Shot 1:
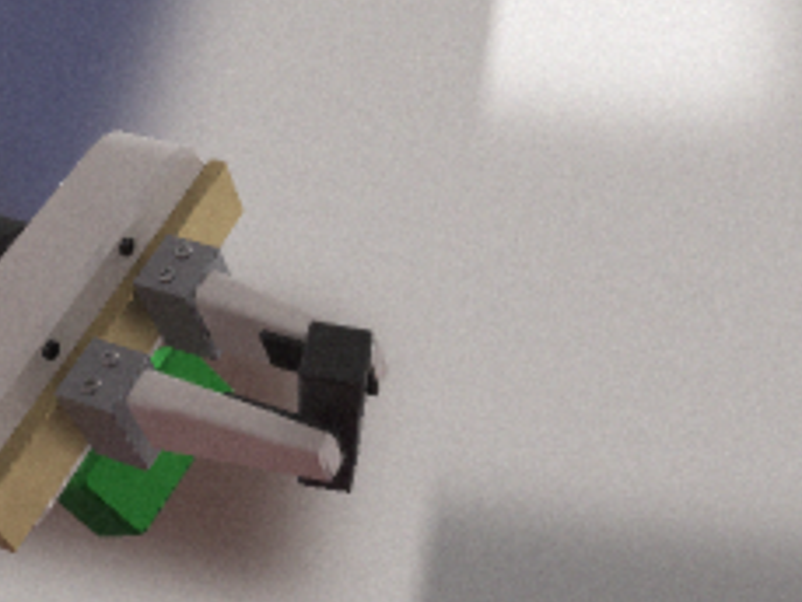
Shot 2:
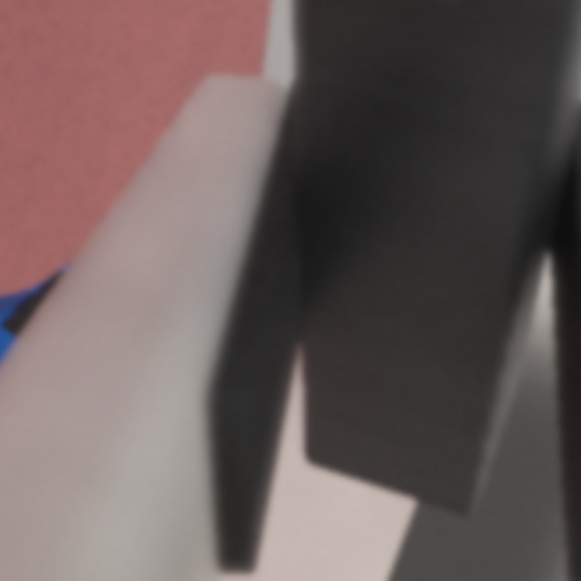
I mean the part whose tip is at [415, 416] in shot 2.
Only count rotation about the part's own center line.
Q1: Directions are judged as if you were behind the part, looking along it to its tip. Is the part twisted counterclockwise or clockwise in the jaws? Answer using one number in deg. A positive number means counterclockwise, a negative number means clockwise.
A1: -15.5
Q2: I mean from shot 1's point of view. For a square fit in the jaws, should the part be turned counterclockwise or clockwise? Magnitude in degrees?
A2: Clockwise, 15.5°
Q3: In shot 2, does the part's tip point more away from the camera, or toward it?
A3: Away
